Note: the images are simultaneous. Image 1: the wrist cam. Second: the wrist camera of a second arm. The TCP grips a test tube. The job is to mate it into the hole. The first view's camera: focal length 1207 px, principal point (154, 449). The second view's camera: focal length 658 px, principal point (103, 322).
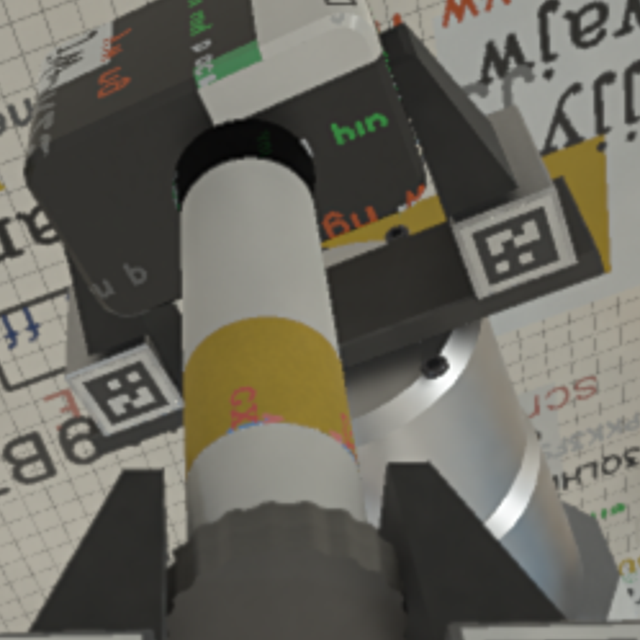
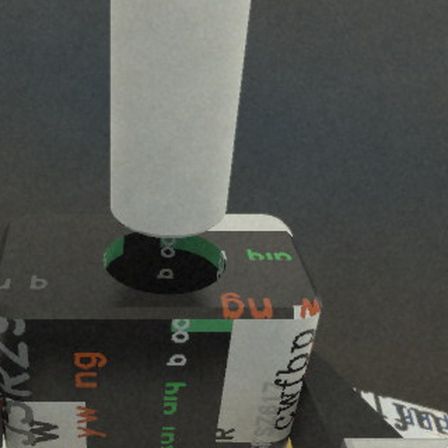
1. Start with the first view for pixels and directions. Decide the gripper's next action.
It's lined up and straight, so push it straight in.
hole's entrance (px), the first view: (243, 184)
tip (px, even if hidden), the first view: (247, 215)
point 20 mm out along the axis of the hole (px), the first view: (251, 260)
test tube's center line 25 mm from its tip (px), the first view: (256, 320)
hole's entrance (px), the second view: (164, 259)
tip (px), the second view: (167, 212)
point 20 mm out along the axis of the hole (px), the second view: (171, 149)
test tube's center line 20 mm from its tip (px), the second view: (174, 90)
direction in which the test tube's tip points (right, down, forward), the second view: [0.01, 0.80, 0.60]
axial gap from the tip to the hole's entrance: 9 mm
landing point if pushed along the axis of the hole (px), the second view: (164, 258)
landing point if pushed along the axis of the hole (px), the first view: (243, 183)
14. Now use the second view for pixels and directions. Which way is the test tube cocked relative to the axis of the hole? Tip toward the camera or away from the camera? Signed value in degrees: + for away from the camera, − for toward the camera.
-0.1
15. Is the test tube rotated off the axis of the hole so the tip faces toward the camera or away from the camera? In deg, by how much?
toward, 0.1 degrees
